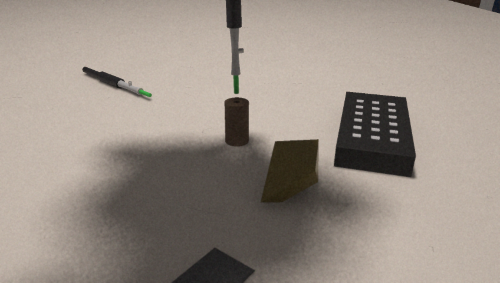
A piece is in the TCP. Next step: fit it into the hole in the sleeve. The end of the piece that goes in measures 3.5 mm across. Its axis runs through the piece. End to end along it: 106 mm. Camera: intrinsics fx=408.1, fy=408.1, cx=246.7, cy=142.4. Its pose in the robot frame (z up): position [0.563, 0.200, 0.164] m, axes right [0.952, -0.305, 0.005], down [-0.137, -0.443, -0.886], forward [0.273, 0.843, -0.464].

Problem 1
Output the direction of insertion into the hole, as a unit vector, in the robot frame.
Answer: [0.00, 0.00, -1.00]
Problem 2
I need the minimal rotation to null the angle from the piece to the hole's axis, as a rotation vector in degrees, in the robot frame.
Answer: [-2, 2, 0]
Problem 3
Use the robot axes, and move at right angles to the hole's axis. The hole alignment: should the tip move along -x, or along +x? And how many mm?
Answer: -x, 1.9 mm
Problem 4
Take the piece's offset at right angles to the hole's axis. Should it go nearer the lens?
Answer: Yes
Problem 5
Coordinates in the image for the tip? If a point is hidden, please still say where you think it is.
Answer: [236, 93]
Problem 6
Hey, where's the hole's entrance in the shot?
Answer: [236, 101]
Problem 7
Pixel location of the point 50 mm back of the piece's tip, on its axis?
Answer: [233, 16]
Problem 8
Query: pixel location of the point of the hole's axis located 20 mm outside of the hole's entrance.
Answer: [236, 72]
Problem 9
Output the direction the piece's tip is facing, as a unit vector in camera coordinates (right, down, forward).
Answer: [0.02, 0.87, 0.50]
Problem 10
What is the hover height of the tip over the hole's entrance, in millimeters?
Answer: 3.5 mm
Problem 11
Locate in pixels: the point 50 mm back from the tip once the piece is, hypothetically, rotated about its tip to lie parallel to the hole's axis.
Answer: [235, 15]
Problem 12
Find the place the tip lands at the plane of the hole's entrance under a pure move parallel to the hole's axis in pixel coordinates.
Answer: [236, 97]
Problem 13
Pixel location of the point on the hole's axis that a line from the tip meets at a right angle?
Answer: [236, 96]
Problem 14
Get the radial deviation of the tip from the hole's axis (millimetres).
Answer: 6.9 mm
